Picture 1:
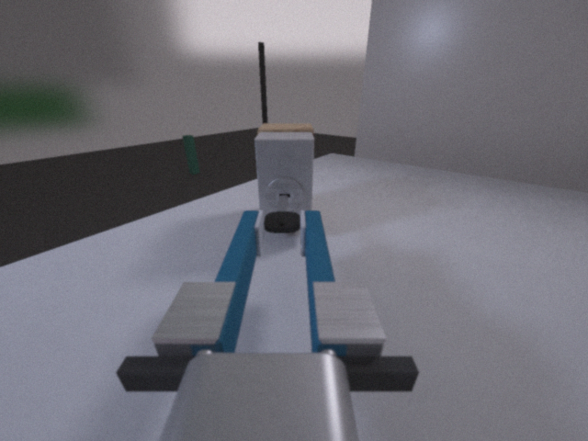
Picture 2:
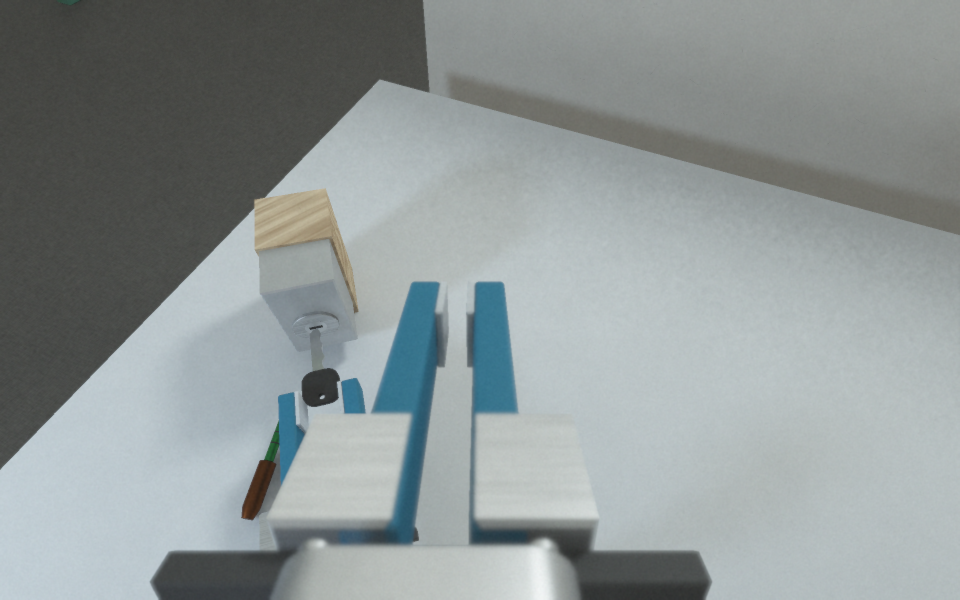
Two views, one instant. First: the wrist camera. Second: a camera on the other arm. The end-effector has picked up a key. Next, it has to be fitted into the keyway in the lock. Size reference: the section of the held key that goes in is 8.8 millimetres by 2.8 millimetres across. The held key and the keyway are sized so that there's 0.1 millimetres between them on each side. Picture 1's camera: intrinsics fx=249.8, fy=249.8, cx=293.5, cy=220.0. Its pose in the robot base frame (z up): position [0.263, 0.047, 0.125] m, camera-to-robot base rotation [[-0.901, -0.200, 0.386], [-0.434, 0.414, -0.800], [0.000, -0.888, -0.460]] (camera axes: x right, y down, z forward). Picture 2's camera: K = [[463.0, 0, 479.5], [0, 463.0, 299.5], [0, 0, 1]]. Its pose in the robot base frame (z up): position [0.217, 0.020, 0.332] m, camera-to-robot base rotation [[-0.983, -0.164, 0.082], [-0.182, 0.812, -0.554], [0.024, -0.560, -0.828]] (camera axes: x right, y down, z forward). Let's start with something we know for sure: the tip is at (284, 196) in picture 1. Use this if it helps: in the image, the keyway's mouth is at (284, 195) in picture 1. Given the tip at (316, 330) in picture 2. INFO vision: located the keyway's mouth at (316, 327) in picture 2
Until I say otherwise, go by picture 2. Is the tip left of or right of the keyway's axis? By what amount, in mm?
Left, 0.1 mm
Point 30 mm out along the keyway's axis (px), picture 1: (283, 211)
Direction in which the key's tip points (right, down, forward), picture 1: [0.00, -0.46, 0.89]
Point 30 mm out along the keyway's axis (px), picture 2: (319, 364)
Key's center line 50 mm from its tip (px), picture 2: (322, 395)
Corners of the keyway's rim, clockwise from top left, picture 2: (308, 327), (322, 324), (323, 327), (310, 329)
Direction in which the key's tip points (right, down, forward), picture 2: [-0.26, -0.80, 0.53]
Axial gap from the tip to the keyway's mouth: 2.3 mm
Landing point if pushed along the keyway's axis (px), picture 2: (316, 327)
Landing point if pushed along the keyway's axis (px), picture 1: (284, 195)

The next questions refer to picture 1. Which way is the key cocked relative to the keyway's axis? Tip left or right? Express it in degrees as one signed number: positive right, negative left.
0

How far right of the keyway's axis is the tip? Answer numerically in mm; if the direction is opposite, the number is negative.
-0.1
